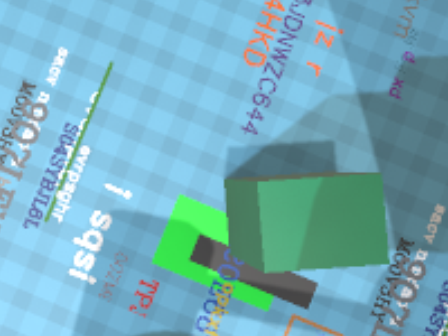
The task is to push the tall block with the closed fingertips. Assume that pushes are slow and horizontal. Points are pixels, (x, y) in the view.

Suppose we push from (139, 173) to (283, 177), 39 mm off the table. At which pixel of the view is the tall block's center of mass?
(298, 217)

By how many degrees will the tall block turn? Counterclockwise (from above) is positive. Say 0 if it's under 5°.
-21
